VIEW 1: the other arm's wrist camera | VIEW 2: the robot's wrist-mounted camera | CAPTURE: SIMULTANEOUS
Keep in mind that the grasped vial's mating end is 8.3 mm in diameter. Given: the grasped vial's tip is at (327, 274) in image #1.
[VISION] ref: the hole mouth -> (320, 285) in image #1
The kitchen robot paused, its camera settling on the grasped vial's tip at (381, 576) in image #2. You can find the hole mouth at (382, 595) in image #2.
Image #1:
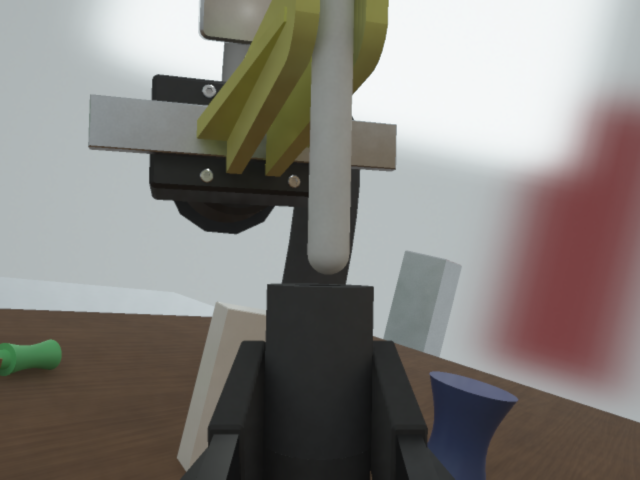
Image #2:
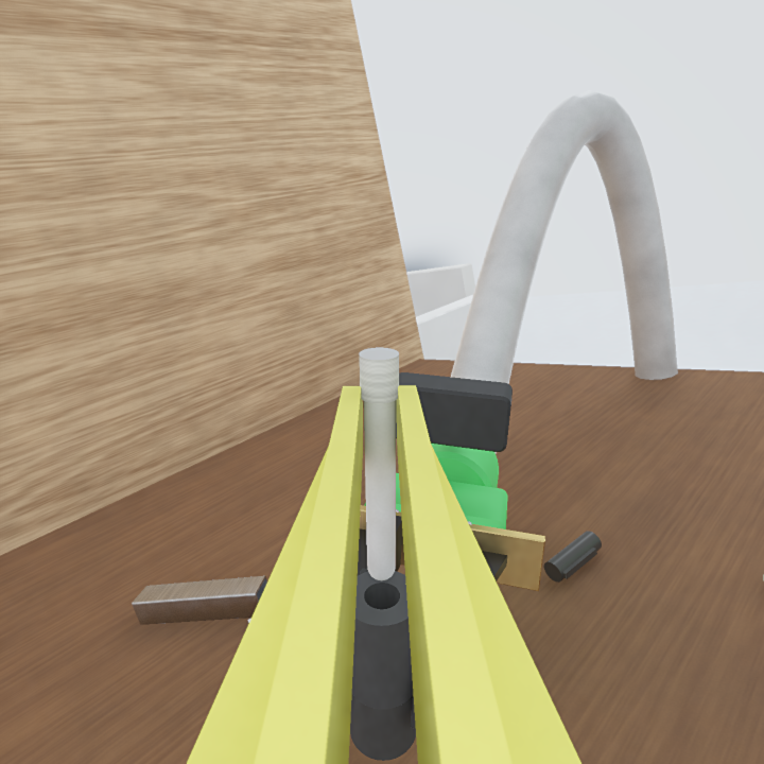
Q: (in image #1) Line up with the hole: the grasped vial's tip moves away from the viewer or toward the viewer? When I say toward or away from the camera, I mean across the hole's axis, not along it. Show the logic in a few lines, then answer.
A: Image #1: leading end at (327, 274), hole at (320, 285)
Image #2: leading end at (381, 576), hole at (382, 595)
Let g be the gap along the axis, d the offset away from image #1's camera, and s the offset to the right in image #1
s ≈ 1.5 mm
In image #1 it looks 2.2 mm out along the axis: 1.0 g + 0.03 d = 2.2
In image #2 it looks 5.2 mm out along the axis: 0.73 g - 0.66 d + 0.19 s = 5.2
Solving: g = 2.3 mm, d = -4.9 mm
So: Away

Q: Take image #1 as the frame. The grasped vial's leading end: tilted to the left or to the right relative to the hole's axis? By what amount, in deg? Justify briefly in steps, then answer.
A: Leading end at (327, 274)
50 mm back along its center line: (333, 24)
If it were straight, that would be at (333, 24)
The difference has a component of 0.0 px to the right
At about 4.99 px/mm, that's 0.0 / 4.99 = 0.0 mm
Its back end leans asin(0.0 / 50) = 0° that way
So: 0°

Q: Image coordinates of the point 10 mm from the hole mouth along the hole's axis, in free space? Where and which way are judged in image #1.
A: (321, 236)

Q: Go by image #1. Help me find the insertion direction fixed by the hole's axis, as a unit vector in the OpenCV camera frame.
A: [-0.02, 1.00, -0.03]

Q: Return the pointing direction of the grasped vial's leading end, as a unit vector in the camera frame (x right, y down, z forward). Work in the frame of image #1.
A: [-0.02, 1.00, -0.03]

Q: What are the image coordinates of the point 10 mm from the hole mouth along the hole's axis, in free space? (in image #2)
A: (381, 567)

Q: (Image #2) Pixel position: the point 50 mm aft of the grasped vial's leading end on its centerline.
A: (379, 424)

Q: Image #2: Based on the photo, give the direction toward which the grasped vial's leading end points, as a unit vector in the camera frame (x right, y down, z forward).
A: [0.01, 0.93, 0.36]

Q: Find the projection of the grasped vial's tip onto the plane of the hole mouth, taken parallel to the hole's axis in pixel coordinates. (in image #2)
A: (381, 583)

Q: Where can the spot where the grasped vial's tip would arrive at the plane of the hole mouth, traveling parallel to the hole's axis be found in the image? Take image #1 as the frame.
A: (327, 286)
